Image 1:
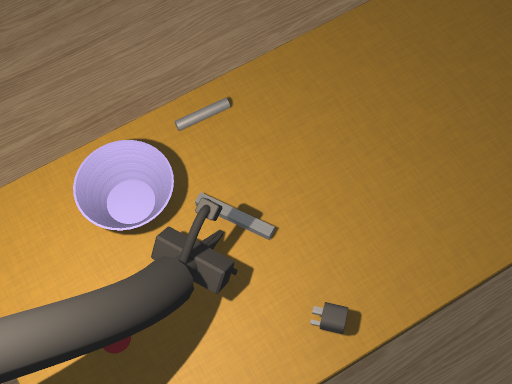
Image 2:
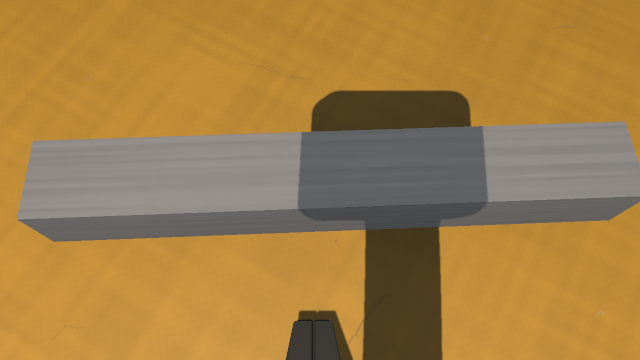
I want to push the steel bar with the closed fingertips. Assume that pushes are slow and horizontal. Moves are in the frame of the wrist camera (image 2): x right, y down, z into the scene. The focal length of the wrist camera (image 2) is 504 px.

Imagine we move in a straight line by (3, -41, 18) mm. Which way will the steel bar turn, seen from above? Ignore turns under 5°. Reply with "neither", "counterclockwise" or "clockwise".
clockwise
